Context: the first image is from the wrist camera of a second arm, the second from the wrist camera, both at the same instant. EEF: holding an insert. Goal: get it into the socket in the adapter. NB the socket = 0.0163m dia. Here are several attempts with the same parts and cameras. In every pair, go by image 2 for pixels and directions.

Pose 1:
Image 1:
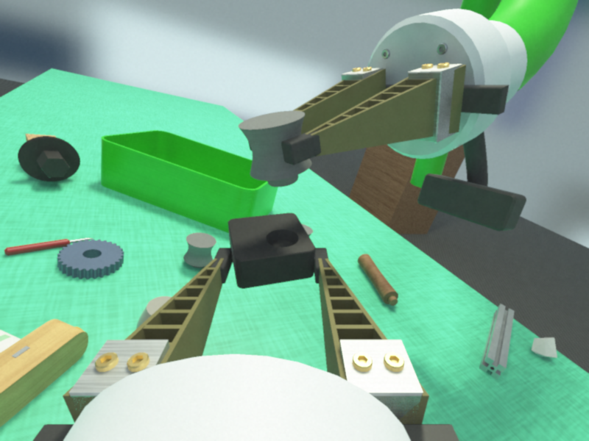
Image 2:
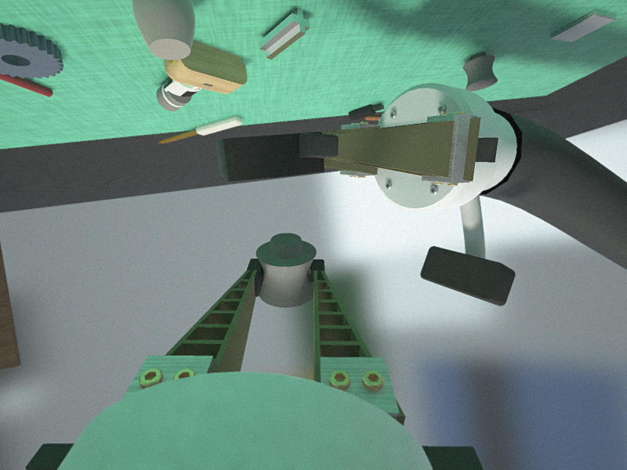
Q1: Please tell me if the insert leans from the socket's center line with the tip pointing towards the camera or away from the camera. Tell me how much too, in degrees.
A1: towards, 10 degrees
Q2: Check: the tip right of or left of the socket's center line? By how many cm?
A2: left, 0.26 cm
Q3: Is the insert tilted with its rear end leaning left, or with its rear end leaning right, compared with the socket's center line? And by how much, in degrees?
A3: left, 4 degrees
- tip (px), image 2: (286, 239)
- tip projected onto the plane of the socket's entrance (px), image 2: (279, 174)
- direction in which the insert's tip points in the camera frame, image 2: [0.01, -0.91, -0.42]
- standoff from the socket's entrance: 2.89 cm

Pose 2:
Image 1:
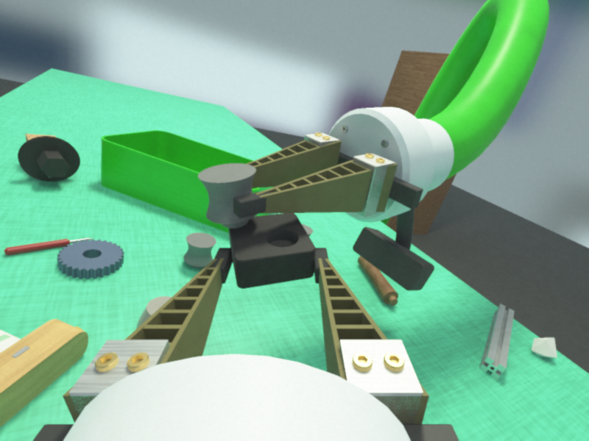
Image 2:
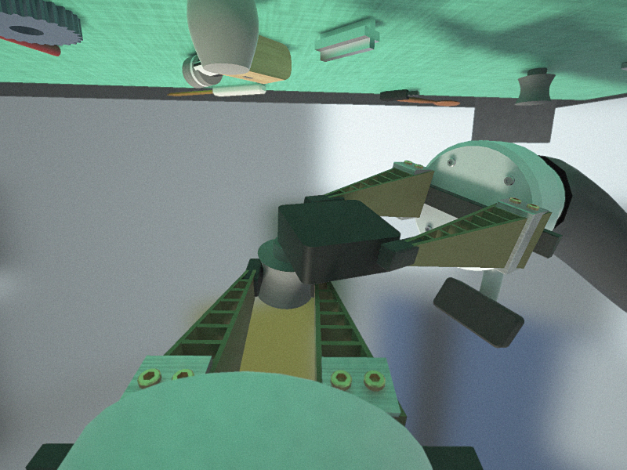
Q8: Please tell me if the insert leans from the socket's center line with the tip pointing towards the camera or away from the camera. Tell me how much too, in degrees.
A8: towards, 3 degrees
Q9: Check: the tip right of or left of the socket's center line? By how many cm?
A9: left, 2.67 cm
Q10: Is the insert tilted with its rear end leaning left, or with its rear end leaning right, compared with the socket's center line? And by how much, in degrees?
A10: left, 3 degrees
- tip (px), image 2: (289, 241)
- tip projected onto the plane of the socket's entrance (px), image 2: (289, 240)
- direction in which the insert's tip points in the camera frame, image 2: [0.12, -0.86, -0.50]
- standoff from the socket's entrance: 0.07 cm
